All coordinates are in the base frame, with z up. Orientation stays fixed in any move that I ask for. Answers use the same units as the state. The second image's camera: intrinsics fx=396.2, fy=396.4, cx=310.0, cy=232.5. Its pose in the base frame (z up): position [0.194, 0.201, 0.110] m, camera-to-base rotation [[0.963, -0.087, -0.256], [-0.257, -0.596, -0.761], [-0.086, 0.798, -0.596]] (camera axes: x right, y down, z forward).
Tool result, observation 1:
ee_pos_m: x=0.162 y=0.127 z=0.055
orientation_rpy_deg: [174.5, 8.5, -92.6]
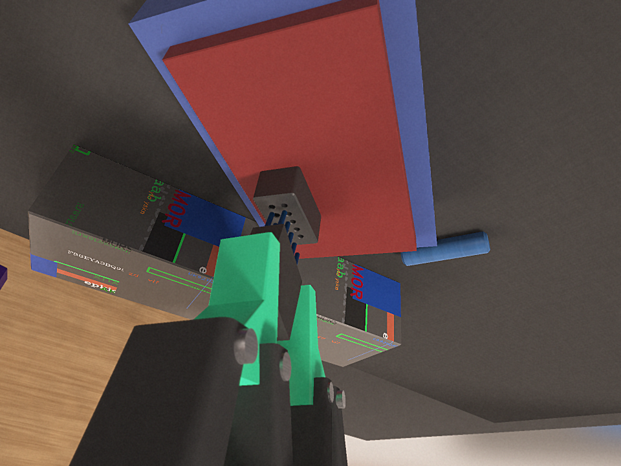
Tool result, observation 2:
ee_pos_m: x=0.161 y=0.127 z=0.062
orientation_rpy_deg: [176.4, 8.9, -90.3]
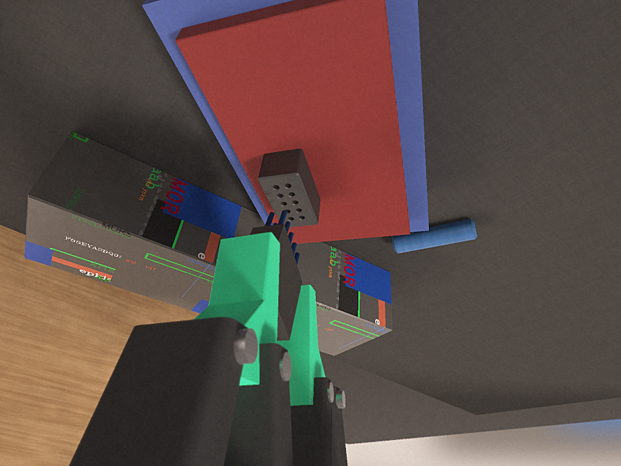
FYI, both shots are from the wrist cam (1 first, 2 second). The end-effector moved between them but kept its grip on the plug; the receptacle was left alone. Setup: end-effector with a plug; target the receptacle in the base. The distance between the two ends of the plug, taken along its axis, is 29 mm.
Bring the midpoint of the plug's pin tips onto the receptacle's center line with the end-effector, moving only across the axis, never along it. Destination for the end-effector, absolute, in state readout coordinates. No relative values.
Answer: x=0.161 y=0.127 z=0.062
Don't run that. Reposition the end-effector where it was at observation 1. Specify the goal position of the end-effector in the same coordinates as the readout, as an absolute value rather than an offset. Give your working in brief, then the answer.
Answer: Now at x=0.161 y=0.127 z=0.062
Move by x=0.001 y=0.000 z=-0.007
x: 0.161 + 0.001 = 0.162
y: 0.127 + 0.000 = 0.127
z: 0.062 - 0.007 = 0.055
=> x=0.162 y=0.127 z=0.055
